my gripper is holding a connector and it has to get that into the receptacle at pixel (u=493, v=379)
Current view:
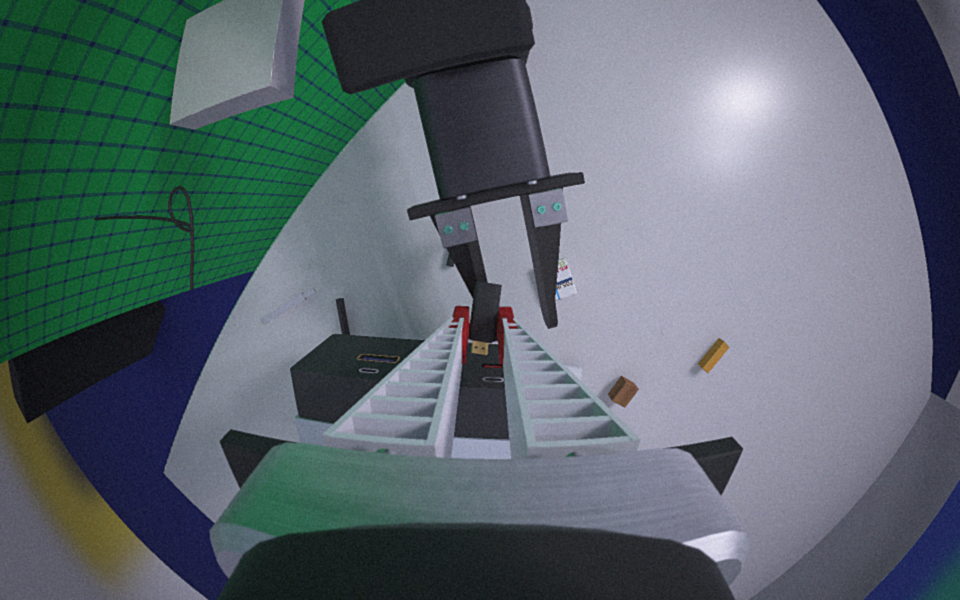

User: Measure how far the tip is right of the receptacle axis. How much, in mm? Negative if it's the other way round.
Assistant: -8
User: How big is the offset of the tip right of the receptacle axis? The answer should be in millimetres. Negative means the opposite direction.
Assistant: -8
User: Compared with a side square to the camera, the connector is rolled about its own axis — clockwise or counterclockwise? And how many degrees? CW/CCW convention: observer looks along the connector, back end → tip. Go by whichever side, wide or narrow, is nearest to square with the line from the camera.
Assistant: Hard to tell from this view: somewhere between 16° clockwise and 13° counterclockwise. A closer look or another angle would help.
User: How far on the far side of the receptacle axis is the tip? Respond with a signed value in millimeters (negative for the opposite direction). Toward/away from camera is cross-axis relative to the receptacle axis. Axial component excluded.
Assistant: +4
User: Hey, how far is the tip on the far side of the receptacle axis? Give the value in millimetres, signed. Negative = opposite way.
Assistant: +4
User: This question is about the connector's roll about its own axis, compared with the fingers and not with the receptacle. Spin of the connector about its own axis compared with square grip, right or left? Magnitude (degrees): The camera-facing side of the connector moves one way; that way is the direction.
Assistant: Can't tell exactly from this view: probably between 14° left and 15° right. I'd look again from closer, or from another side.
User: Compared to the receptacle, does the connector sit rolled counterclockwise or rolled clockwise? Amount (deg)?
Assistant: Hard to tell from this view: probably between 13° clockwise and 16° counterclockwise. I'd look again from closer, or from another side.
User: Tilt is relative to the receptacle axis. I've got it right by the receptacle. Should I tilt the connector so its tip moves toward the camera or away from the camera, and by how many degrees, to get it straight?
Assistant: Tip away from the camera, 6°
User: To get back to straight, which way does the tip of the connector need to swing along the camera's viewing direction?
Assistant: Away from the camera
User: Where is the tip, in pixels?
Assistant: (479, 353)
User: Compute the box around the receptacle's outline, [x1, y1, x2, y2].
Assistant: [484, 378, 501, 381]
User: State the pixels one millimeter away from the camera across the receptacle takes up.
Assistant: 0.9
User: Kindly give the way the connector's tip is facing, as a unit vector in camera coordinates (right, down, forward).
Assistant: [-0.13, 0.98, 0.13]
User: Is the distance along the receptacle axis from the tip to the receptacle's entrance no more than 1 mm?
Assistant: No
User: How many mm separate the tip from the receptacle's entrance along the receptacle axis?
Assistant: 12 mm
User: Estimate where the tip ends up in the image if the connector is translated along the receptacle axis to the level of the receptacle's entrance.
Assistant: (478, 375)
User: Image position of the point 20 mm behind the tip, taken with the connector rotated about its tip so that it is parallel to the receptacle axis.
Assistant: (480, 315)
